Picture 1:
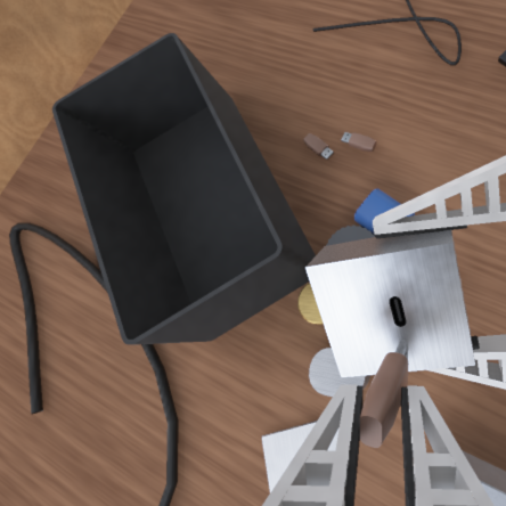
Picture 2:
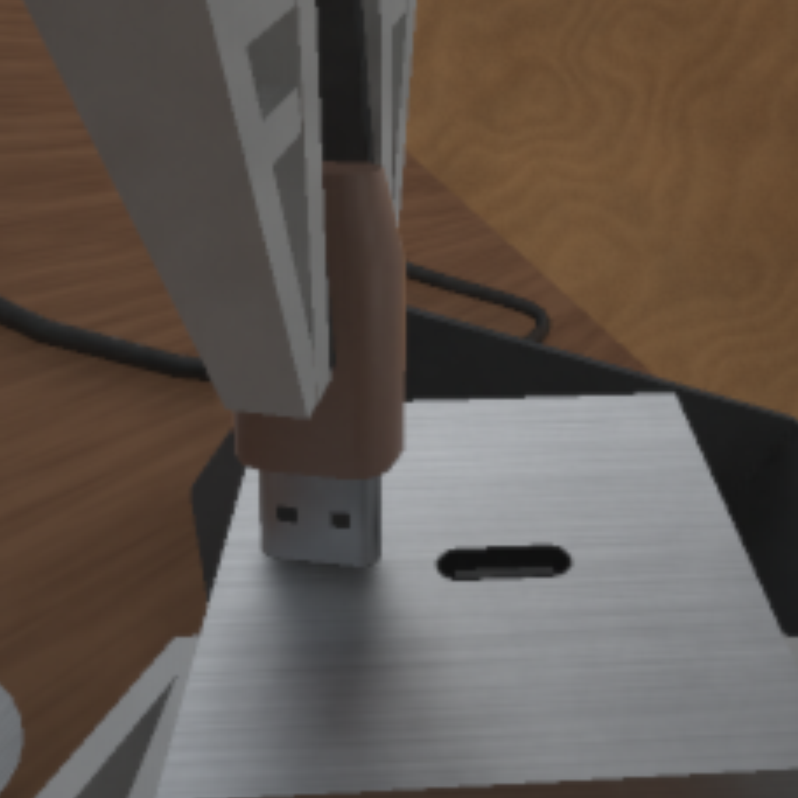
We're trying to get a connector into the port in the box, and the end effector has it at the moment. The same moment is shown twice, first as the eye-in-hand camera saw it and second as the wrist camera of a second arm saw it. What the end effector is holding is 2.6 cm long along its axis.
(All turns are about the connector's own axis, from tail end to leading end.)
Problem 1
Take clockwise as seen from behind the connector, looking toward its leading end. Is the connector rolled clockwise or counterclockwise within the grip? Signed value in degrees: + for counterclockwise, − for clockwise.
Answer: +0.2
